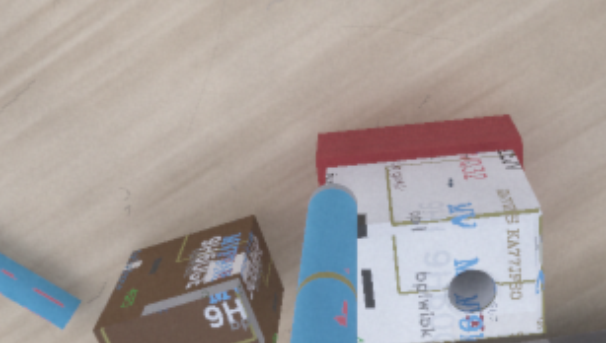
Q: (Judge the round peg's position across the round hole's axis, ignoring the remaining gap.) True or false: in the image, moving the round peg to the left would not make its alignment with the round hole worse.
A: False
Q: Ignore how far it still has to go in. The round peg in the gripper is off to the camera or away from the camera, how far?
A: To the camera, 26 mm.
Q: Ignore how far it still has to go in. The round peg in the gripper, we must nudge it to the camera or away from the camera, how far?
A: Away from the camera, 26 mm.
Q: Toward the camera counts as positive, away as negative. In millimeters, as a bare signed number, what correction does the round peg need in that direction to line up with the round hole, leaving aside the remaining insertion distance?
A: -26
